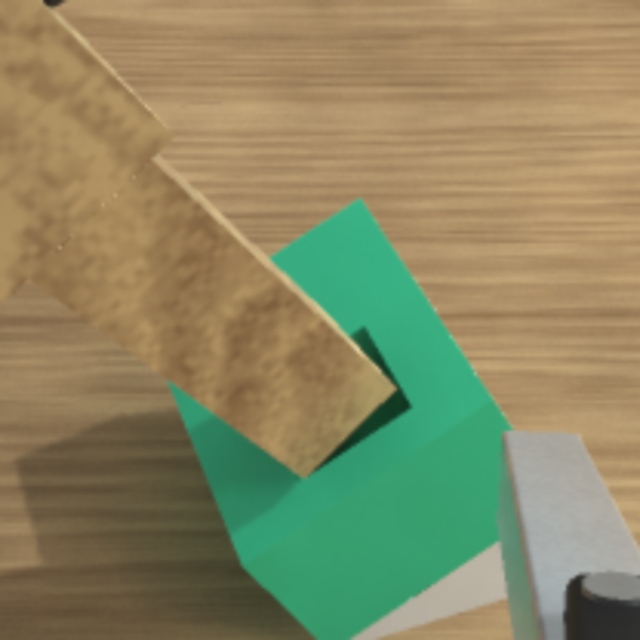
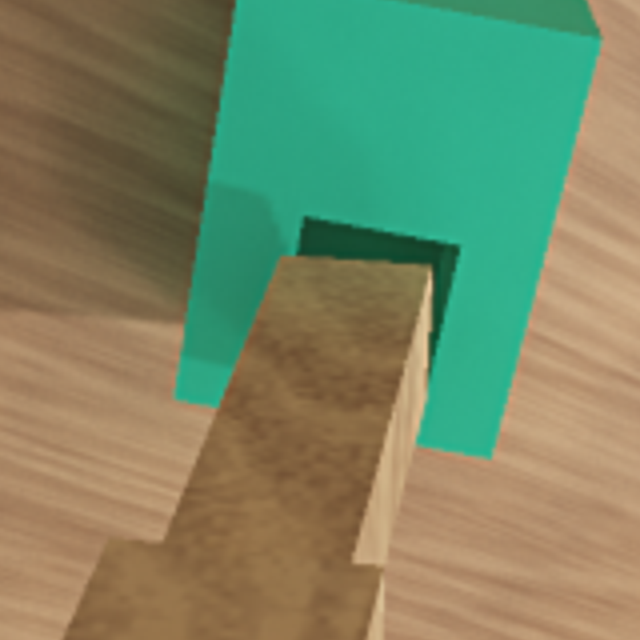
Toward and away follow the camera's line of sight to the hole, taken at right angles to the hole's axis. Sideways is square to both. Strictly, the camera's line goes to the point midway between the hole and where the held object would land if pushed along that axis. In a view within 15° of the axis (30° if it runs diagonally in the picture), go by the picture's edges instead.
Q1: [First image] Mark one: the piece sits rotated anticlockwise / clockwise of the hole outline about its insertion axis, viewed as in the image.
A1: anticlockwise
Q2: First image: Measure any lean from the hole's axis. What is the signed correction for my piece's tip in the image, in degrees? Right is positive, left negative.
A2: -7°
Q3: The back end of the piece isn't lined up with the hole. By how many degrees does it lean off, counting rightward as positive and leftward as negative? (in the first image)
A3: -7°
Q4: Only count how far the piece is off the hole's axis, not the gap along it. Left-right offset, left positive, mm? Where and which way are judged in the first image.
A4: 1 mm
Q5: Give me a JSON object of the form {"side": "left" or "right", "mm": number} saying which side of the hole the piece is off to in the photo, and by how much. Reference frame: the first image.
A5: {"side": "left", "mm": 1}
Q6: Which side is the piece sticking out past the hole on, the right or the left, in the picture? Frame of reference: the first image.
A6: left
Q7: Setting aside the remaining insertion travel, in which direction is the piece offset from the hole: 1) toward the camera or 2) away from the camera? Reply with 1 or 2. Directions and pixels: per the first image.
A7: 1
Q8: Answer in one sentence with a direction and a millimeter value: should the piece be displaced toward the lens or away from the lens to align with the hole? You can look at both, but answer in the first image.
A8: It should be displaced 1 mm away from the lens.
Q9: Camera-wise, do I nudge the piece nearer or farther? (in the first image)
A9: farther
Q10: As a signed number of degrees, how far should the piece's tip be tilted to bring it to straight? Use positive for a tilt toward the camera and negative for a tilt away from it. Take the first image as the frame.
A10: +9°
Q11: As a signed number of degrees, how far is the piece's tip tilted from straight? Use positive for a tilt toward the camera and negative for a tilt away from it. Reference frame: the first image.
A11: -9°
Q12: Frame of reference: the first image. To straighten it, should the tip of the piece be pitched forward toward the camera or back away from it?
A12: The tip should be pitched forward toward the camera.
